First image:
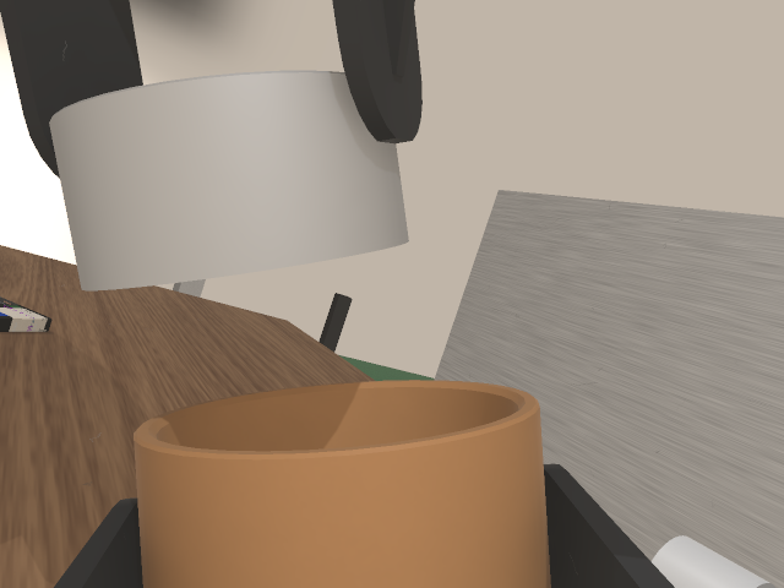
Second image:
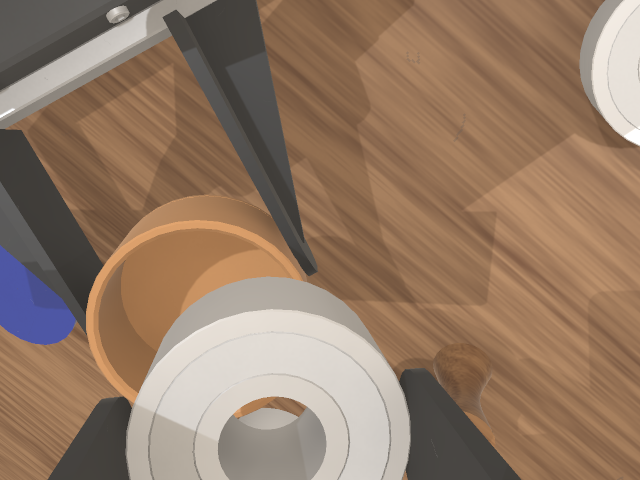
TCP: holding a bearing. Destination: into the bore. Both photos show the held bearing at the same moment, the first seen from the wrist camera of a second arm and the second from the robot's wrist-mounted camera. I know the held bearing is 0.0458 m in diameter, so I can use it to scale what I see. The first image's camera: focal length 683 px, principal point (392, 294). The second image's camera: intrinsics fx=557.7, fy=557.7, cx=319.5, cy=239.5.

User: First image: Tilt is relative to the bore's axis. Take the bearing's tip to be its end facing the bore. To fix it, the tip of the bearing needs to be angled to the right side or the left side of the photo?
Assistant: It needs to be angled to the left side.
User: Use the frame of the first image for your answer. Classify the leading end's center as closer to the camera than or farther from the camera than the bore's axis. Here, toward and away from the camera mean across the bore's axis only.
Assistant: farther
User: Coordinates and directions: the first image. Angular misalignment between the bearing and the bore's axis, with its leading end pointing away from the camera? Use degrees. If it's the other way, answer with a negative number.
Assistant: 6
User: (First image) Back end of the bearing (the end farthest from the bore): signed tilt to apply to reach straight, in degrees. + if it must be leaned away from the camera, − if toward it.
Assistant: 6°
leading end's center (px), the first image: (252, 262)
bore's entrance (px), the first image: (340, 407)
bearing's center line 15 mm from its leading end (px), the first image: (235, 158)
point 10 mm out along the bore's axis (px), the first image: (335, 331)
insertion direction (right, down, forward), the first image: [0.06, 1.00, 0.00]
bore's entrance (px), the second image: (202, 328)
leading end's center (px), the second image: (268, 388)
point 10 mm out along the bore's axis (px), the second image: (197, 350)
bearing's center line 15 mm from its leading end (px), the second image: (271, 426)
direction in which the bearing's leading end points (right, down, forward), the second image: [-0.12, -0.17, 0.98]
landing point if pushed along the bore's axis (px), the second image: (267, 340)
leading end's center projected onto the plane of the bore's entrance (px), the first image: (261, 402)
